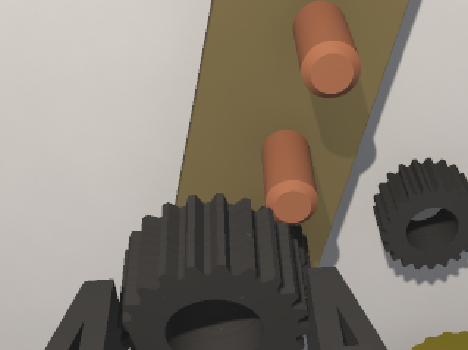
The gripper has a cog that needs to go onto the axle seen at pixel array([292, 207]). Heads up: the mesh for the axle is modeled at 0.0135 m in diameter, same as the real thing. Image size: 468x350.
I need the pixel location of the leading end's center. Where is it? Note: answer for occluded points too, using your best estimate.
(213, 261)

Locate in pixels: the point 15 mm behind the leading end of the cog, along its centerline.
(214, 324)

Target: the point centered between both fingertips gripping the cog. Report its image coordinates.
(214, 306)

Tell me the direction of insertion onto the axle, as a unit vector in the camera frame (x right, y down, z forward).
[-0.06, -0.62, 0.78]

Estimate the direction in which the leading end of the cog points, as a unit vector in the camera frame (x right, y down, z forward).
[-0.08, -0.70, 0.71]

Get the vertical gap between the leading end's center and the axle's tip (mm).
48.1 mm

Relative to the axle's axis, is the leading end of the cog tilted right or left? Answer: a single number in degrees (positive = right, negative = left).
-1

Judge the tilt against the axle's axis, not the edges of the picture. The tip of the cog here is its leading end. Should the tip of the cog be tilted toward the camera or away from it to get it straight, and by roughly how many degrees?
Away from the camera, 7°

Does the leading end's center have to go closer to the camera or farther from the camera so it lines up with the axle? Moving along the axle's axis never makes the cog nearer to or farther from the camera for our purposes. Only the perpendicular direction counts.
farther

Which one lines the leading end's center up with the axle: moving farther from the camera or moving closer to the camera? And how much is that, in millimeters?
farther, 21.5 mm

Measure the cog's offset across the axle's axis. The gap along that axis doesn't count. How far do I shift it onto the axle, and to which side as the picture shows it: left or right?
17.0 mm to the right

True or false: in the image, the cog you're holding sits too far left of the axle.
True
